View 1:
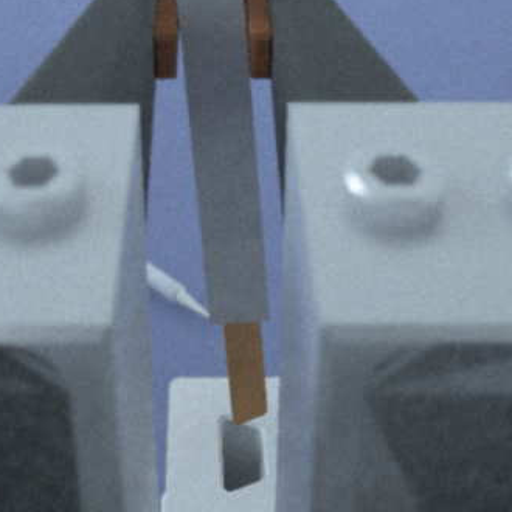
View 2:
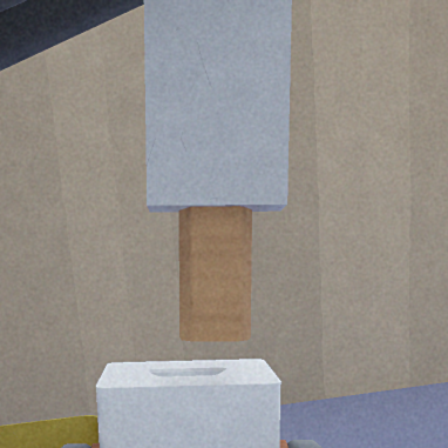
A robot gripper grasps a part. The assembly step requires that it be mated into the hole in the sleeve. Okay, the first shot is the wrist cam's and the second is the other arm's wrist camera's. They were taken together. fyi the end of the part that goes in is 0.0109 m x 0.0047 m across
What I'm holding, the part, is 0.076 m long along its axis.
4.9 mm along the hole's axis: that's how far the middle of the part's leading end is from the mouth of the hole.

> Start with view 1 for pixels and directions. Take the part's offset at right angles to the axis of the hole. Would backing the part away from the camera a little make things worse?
Yes
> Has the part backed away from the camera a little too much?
Yes
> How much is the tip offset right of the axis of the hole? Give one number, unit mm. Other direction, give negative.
0.8
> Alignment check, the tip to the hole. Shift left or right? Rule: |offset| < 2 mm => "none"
none
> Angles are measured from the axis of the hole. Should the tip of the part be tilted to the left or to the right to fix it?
The tip should be tilted to the left.
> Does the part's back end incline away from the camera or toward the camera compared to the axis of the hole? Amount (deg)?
0.7° away
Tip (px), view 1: (249, 395)
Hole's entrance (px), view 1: (242, 450)
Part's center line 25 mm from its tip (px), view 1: (234, 232)
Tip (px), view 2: (215, 340)
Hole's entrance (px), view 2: (187, 372)
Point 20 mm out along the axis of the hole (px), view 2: (184, 237)
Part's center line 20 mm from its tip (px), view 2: (216, 202)
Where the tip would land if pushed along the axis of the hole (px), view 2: (215, 372)
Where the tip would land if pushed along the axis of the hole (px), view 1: (248, 424)
